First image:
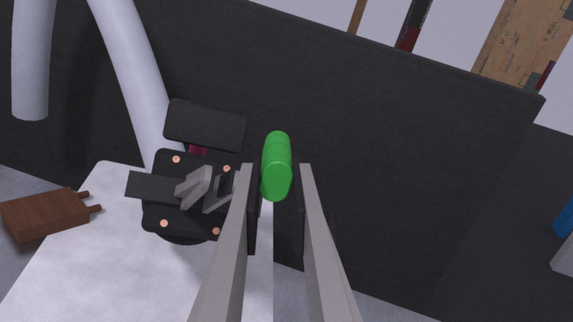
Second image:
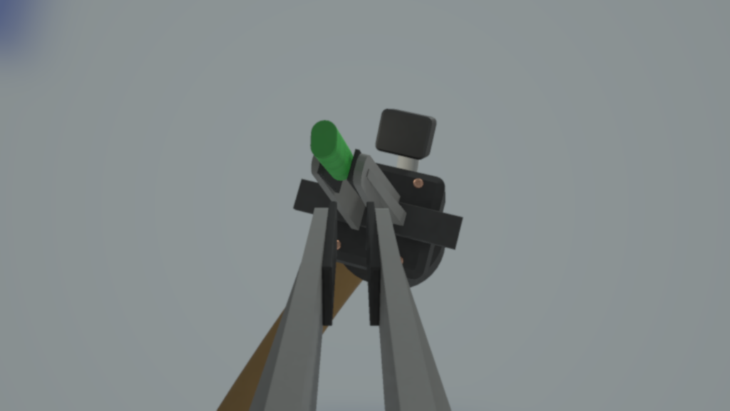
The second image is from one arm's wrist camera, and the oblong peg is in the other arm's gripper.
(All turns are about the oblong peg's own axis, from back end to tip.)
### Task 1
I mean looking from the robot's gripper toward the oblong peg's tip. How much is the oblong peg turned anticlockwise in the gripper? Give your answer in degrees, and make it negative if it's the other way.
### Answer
-14
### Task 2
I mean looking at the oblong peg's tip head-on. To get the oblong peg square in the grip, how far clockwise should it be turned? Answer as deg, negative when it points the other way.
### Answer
14
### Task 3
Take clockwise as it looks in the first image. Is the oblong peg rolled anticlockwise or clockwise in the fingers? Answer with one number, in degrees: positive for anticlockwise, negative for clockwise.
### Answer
-14
